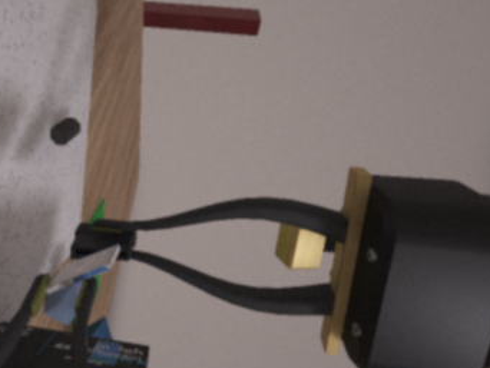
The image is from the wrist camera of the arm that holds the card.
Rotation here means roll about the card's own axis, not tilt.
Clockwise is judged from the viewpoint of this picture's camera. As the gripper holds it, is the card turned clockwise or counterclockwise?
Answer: counterclockwise

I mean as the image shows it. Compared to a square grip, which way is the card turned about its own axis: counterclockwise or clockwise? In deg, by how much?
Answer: 23° counterclockwise

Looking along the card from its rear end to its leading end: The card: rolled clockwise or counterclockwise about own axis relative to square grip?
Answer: counterclockwise
